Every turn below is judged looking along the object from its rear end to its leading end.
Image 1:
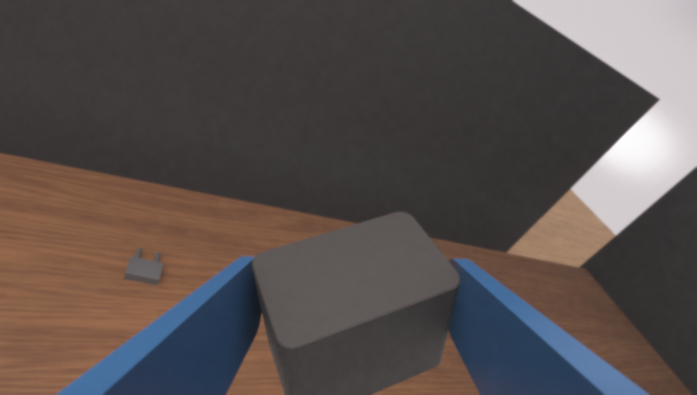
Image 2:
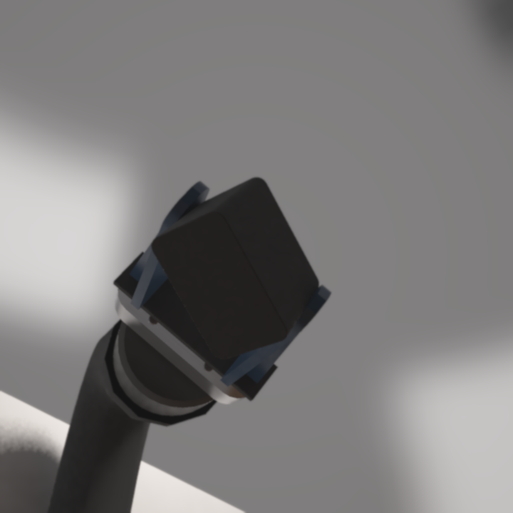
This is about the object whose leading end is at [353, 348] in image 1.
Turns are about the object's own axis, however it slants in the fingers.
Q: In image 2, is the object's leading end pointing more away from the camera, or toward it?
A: Toward
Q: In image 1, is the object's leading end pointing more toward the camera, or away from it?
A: Away
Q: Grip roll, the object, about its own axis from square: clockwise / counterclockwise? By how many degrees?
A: Counterclockwise, 23.8°
